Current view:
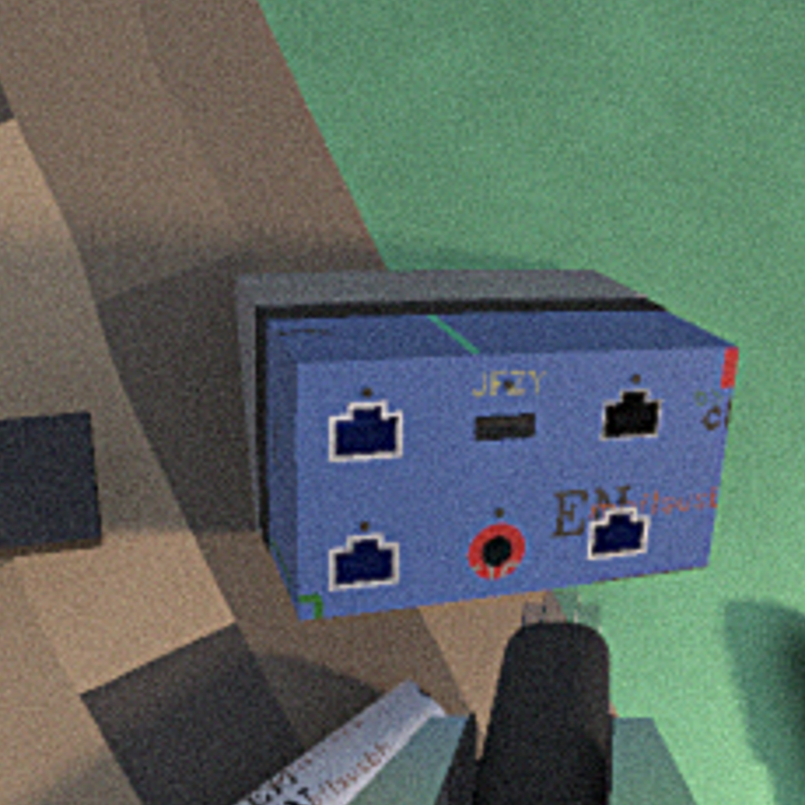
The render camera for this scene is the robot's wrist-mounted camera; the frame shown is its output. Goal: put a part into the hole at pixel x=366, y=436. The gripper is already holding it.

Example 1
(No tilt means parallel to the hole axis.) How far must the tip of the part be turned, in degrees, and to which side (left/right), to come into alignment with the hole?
27 degrees, left
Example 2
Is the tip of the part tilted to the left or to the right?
The tip is tilted to the right.
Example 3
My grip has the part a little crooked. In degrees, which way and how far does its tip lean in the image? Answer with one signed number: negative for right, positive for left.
-27°
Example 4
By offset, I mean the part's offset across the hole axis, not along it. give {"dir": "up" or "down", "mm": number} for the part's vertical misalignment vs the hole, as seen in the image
{"dir": "down", "mm": 16}
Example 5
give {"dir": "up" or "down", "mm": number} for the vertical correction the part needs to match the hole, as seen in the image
{"dir": "up", "mm": 16}
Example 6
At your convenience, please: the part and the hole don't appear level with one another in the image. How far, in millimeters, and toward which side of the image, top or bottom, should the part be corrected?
Toward the top, 16 mm
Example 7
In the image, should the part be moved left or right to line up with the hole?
Left
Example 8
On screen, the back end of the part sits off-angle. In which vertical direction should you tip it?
Down
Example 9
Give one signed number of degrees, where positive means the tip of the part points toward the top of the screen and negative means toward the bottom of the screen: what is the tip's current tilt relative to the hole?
-7
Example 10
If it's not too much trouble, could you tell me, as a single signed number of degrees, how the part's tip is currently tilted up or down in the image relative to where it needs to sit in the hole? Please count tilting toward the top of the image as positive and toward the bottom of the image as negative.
-7°
